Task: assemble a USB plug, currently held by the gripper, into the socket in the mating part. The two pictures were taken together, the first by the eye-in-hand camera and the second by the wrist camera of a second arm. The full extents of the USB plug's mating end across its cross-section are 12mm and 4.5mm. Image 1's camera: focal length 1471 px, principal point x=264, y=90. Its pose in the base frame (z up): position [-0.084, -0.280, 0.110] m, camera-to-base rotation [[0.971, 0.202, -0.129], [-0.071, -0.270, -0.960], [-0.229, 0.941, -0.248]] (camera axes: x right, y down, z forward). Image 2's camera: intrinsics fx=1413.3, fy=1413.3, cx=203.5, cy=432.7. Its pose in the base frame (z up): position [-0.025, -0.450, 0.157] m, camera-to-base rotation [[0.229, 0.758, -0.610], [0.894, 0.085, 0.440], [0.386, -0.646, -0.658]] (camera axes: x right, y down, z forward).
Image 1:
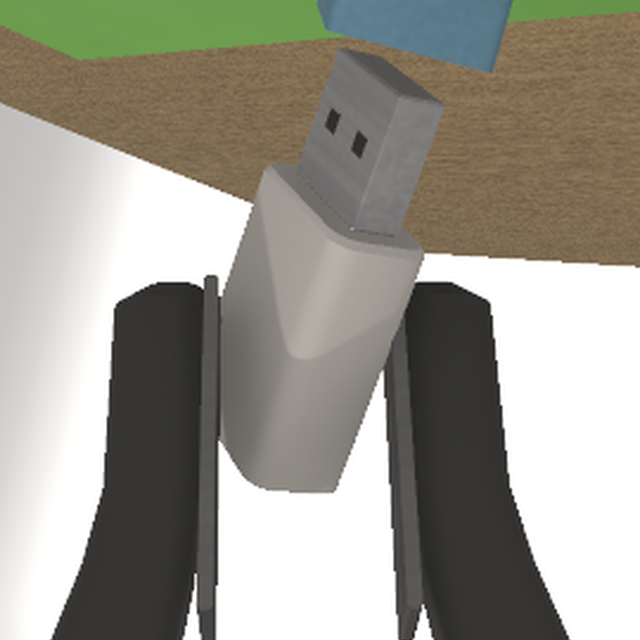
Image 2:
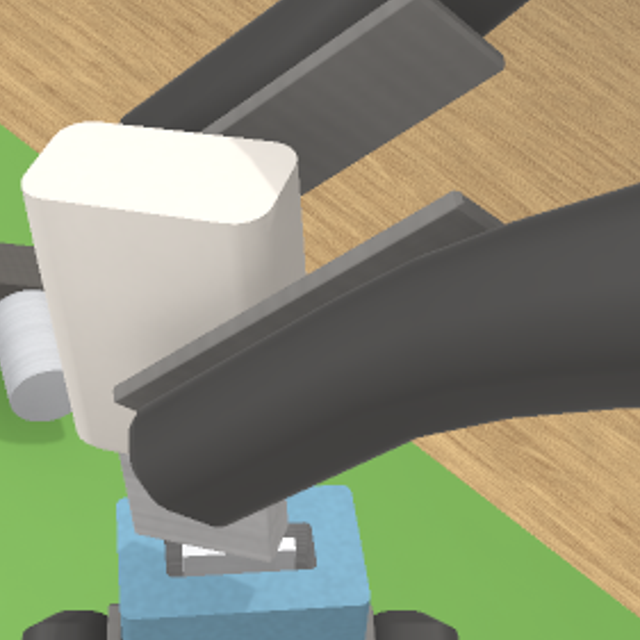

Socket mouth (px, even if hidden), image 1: x=398, y=35
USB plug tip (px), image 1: x=390, y=74
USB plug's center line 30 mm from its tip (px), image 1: x=278, y=388
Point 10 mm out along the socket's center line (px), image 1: x=365, y=152
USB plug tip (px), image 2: x=211, y=530
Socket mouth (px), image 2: x=239, y=549
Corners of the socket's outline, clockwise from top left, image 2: x=163, y=530, x=310, y=521, x=317, y=568, x=166, y=577
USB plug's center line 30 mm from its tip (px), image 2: x=167, y=231
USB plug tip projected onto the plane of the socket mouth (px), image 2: x=211, y=556
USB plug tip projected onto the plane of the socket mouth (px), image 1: x=402, y=33
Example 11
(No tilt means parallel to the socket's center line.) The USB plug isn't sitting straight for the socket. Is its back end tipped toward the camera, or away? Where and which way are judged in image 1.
Away
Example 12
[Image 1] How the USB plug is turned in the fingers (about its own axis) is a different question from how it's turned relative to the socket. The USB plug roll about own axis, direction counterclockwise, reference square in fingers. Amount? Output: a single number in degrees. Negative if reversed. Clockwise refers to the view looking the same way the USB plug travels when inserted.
-23
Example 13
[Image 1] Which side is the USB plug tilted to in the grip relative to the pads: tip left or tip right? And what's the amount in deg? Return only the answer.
Right, 18 degrees
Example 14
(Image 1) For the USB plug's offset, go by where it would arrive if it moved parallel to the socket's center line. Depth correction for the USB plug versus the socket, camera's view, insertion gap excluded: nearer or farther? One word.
nearer
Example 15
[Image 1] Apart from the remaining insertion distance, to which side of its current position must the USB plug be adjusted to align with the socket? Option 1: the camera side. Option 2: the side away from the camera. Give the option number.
1
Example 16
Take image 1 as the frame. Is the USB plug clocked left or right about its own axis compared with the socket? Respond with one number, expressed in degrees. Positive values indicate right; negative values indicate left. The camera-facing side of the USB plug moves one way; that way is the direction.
24
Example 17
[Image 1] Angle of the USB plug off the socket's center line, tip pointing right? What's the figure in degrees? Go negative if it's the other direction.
4
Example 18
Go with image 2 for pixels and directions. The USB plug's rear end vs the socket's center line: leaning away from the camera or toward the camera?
Away
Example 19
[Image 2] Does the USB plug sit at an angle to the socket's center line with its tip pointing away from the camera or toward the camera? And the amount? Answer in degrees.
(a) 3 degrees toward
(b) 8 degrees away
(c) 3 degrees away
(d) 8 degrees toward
a
